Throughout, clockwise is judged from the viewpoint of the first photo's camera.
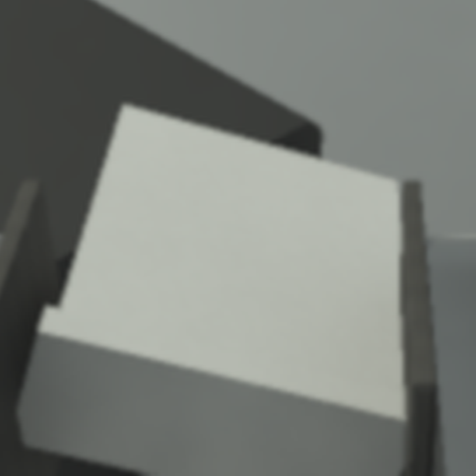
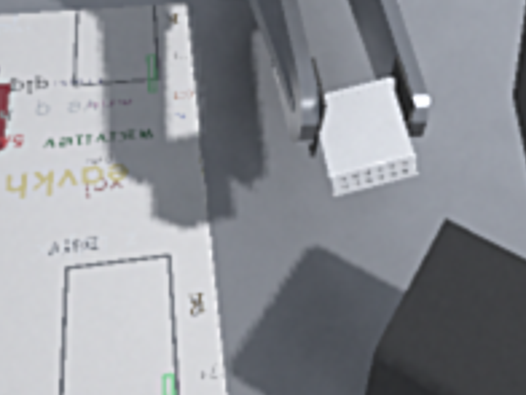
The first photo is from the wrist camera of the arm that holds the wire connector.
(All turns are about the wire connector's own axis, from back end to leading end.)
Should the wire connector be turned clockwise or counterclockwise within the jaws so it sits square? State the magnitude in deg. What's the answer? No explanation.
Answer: Counterclockwise, 19°

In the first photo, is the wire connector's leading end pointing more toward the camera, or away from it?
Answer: Away
